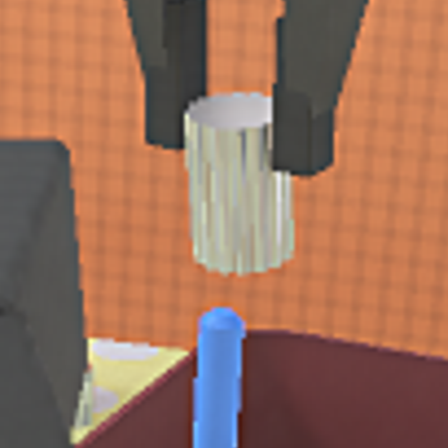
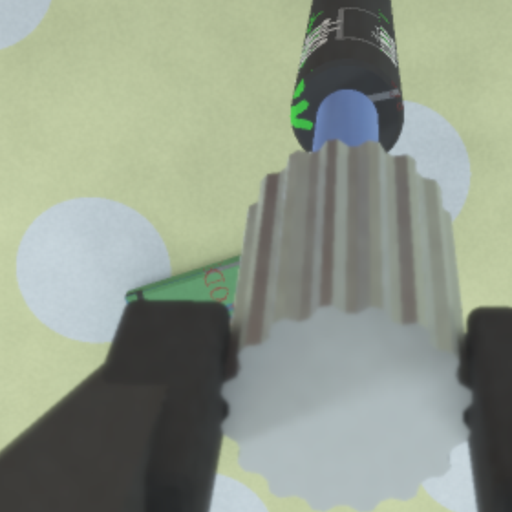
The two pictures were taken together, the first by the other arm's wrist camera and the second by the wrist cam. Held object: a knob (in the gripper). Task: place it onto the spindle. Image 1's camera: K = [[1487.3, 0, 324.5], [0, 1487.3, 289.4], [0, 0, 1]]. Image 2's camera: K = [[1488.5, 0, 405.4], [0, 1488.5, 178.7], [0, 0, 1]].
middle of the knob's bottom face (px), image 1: [243, 251]
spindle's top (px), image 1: [222, 312]
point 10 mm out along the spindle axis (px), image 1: [225, 245]
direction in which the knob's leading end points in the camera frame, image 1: [0.02, 0.88, 0.47]
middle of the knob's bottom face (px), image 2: [349, 231]
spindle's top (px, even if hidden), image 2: [342, 249]
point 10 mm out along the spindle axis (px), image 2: [340, 295]
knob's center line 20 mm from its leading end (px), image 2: [346, 397]
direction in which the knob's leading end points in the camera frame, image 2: [-0.03, -0.45, 0.89]
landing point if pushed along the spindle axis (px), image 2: [350, 198]
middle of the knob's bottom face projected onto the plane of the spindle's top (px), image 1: [240, 305]

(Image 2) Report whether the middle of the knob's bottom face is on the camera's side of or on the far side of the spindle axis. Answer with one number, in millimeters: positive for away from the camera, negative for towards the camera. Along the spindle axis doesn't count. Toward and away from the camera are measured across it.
-4.1

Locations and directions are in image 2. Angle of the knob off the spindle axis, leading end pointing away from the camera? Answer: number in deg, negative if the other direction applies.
-11

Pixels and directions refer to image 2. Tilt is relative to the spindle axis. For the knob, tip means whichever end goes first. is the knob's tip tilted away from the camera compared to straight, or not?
no
